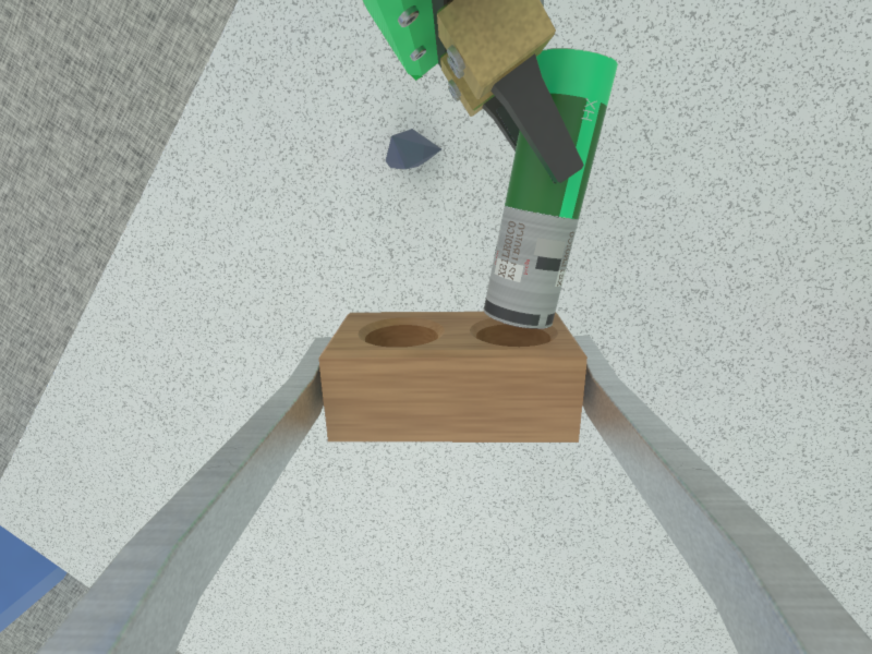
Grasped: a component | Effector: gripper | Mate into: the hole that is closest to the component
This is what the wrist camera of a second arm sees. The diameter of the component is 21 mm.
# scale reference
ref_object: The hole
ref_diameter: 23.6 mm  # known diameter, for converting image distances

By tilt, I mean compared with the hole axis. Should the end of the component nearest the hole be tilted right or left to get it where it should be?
right
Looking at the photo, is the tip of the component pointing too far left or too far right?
It's pointing too far left.
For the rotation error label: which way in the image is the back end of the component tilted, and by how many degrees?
Right, 10°
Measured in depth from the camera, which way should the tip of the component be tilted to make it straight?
Away from the camera
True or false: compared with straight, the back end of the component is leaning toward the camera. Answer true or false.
false
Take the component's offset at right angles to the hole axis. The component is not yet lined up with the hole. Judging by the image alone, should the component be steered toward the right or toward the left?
Toward the left
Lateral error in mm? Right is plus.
1 mm
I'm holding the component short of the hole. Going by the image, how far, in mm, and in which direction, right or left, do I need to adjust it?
1 mm, left
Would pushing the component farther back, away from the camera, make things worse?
No
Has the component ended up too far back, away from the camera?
No
